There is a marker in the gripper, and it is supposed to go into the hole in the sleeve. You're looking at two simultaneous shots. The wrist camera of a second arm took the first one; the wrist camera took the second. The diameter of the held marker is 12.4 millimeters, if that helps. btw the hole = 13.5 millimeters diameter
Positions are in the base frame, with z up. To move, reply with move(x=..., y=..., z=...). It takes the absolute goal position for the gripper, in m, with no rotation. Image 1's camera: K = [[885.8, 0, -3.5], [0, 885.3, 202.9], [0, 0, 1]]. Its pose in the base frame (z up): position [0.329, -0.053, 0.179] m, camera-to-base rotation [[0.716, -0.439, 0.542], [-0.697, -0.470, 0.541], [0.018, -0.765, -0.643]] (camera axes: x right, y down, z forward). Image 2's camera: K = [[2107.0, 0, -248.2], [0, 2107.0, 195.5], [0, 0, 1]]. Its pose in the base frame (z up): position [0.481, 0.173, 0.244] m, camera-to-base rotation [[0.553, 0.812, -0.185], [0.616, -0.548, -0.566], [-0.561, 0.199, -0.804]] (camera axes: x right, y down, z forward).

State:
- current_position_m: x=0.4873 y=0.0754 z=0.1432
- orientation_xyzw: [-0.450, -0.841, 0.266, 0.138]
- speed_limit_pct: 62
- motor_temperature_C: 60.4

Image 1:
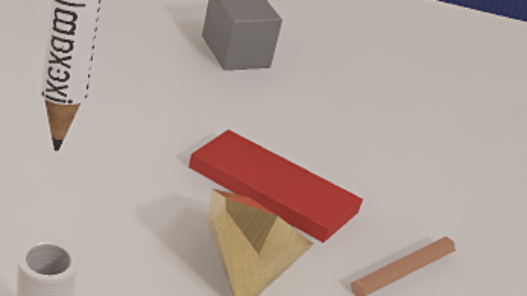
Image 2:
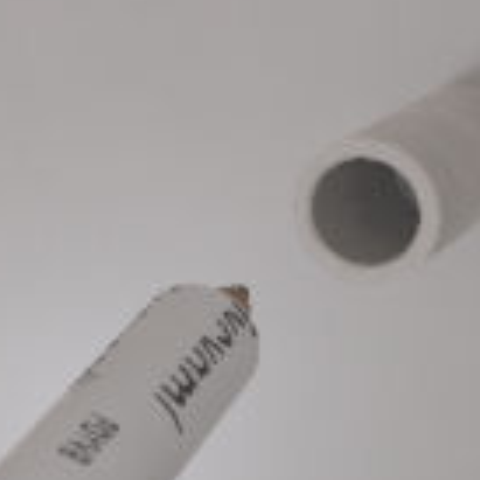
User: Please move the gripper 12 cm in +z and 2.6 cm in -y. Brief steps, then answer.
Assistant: Now at x=0.4873 y=0.0754 z=0.1432
Move by x=0.0000 y=-0.0260 z=0.1200
x: 0.4873 + 0.0000 = 0.4873
y: 0.0754 - 0.0260 = 0.0494
z: 0.1432 + 0.1200 = 0.2632
=> move(x=0.4873, y=0.0494, z=0.2632)
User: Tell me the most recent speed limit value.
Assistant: 62%
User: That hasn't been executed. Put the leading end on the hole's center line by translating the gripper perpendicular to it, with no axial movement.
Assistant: move(x=0.4871, y=0.0752, z=0.1432)
